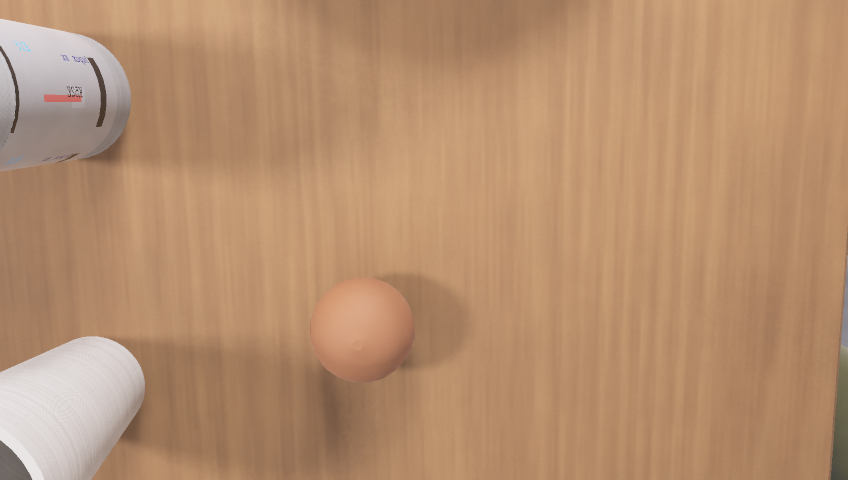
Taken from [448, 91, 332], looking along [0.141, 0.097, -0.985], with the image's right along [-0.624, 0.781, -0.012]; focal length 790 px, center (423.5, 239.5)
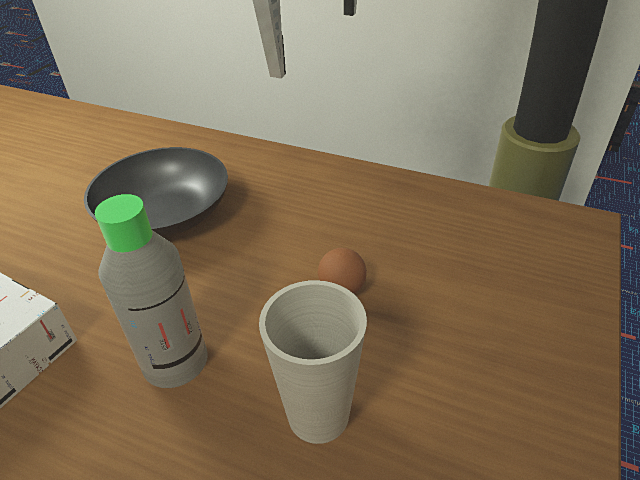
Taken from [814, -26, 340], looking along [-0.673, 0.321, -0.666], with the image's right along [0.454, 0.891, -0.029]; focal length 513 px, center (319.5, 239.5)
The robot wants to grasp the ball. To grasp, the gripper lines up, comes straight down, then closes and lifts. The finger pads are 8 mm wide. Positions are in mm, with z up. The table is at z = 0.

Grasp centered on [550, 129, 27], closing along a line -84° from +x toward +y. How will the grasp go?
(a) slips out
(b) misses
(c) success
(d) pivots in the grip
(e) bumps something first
a
